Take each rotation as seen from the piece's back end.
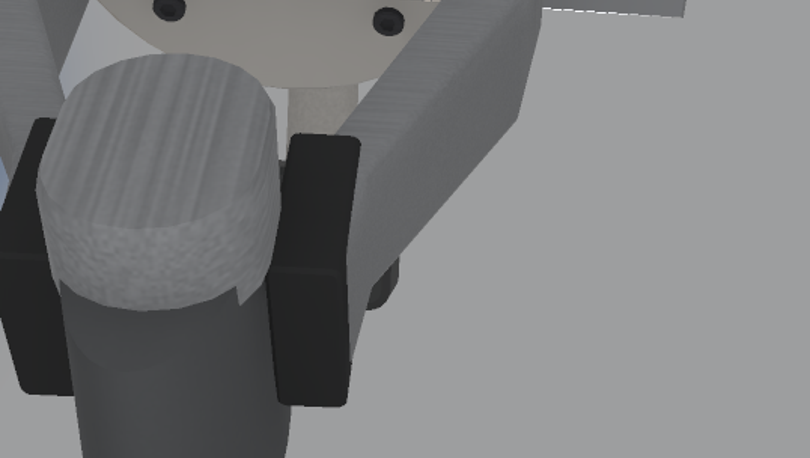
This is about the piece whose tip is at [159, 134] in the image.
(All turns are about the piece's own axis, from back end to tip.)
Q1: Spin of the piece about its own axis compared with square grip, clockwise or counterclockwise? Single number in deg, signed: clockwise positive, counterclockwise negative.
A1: 1
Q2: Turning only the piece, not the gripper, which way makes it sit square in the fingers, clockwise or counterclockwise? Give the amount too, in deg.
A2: 1 degree counterclockwise
